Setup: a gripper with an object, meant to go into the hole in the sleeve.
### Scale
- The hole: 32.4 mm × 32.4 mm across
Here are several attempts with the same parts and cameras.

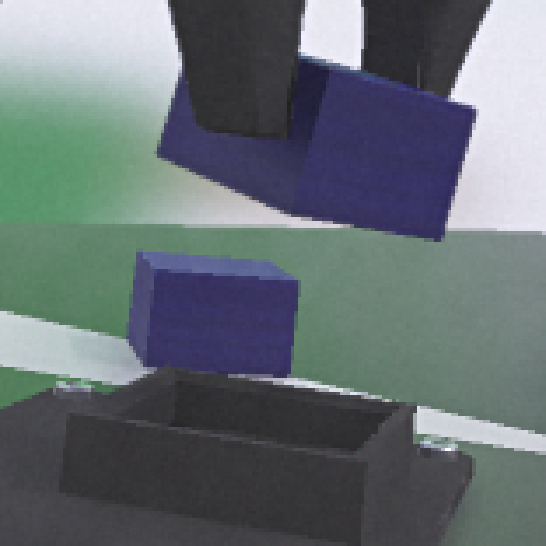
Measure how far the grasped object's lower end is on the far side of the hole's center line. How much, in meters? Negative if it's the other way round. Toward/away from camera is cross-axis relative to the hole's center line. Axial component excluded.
0.0131
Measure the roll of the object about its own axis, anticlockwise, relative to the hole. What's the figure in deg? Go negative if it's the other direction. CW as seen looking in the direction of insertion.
-34.2
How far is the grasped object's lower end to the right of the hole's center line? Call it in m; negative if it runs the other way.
0.0028
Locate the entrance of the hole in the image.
(254, 408)
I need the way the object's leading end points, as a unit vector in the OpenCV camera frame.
[-0.28, 0.96, -0.08]

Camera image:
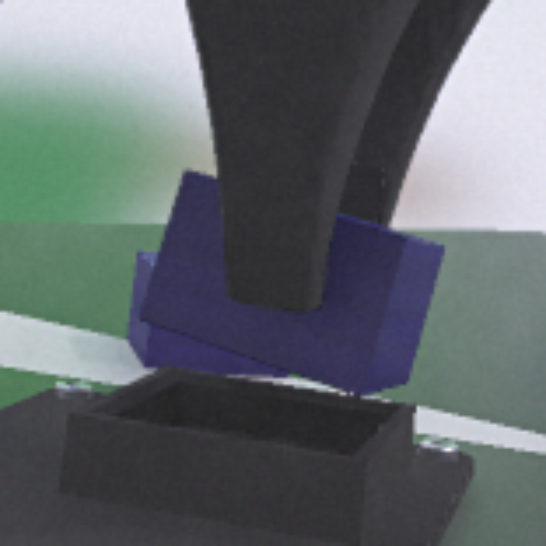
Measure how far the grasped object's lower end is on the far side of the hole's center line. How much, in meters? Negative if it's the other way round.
0.0002
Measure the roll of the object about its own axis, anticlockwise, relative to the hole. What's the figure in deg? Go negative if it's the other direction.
-2.7
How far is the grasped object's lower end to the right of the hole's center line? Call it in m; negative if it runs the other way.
0.0025
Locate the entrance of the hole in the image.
(254, 408)
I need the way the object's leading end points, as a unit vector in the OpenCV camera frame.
[-0.29, 0.94, -0.18]

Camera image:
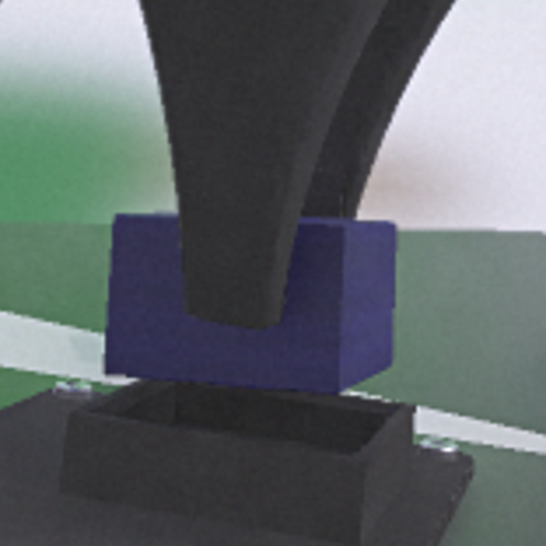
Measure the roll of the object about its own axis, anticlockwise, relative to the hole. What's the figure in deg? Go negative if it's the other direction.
-2.7
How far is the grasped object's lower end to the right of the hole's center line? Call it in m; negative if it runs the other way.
-0.0005
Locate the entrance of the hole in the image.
(254, 408)
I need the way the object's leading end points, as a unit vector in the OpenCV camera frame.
[-0.04, 0.98, -0.18]

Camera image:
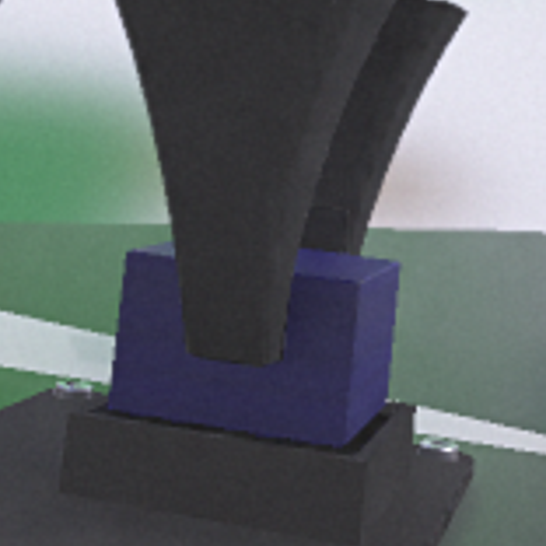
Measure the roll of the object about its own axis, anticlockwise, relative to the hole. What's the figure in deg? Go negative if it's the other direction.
0.0
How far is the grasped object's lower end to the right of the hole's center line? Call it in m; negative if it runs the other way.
0.0000
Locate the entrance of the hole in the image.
(254, 408)
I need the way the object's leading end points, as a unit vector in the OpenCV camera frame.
[-0.11, 0.99, -0.13]

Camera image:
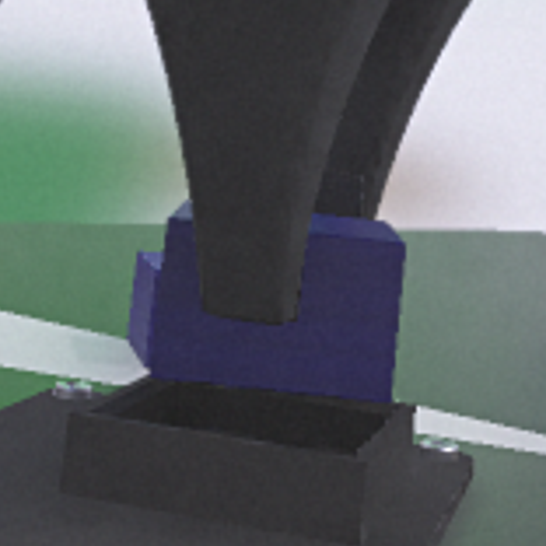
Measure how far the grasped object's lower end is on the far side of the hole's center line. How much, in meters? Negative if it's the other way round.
0.0023
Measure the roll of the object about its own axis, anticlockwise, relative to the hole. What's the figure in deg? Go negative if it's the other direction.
13.9
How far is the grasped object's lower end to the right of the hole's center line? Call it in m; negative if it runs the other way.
0.0016
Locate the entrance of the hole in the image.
(254, 408)
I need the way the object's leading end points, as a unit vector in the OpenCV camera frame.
[-0.11, 0.99, -0.13]

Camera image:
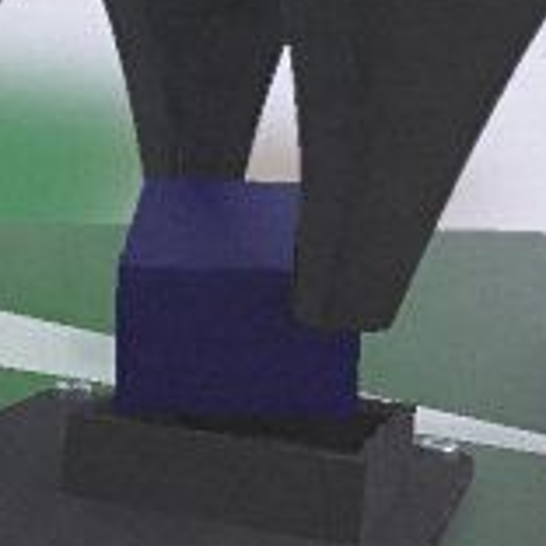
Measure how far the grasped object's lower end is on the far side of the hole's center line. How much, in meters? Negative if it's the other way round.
0.0035
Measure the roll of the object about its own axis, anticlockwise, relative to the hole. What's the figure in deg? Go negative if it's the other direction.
14.1
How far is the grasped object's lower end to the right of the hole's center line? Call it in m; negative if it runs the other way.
-0.0026
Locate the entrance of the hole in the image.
(254, 408)
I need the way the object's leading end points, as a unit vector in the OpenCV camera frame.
[-0.04, 0.98, 0.17]
